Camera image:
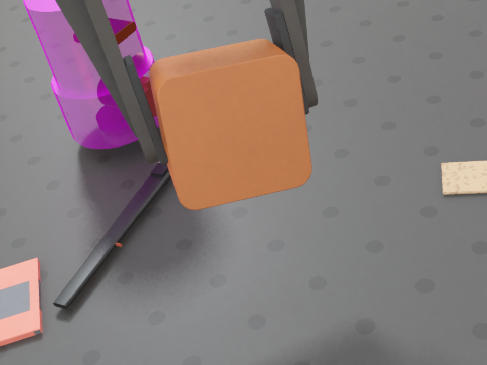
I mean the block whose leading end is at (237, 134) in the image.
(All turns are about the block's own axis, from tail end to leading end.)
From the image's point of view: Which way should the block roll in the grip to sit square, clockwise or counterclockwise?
counterclockwise
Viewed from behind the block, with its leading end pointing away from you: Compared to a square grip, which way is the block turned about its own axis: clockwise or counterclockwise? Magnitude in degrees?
counterclockwise, 7 deg
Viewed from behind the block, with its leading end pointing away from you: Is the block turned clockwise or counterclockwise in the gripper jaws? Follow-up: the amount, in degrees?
counterclockwise, 7 deg
